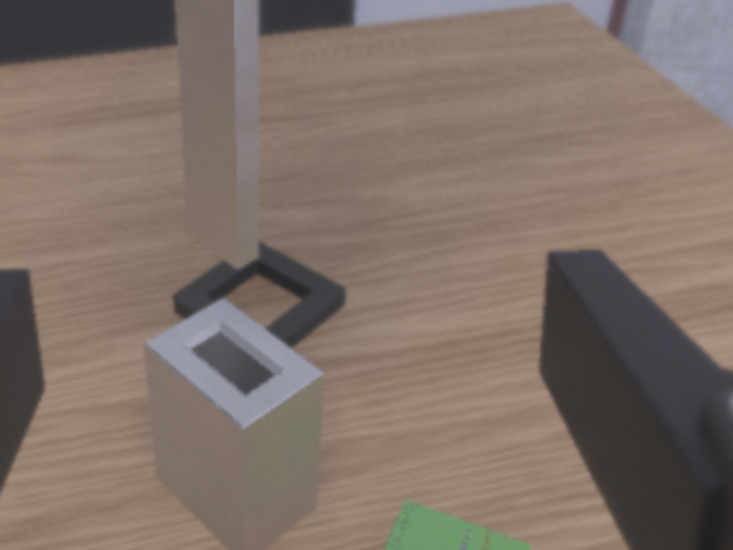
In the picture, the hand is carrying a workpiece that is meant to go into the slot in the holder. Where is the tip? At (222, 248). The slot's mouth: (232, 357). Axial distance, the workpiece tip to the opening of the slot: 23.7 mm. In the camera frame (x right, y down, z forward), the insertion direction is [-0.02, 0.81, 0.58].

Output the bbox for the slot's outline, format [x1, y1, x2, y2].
[190, 326, 275, 389]

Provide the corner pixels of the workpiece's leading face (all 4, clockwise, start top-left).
(192, 237), (207, 229), (252, 260), (238, 268)

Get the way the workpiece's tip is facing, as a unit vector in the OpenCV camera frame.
[-0.02, 0.81, 0.59]

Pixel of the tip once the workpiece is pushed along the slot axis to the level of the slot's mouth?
(224, 339)

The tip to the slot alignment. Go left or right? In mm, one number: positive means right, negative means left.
1

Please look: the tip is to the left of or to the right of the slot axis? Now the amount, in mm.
left, 1 mm

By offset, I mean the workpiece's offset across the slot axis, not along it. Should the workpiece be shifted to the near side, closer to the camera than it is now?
Yes
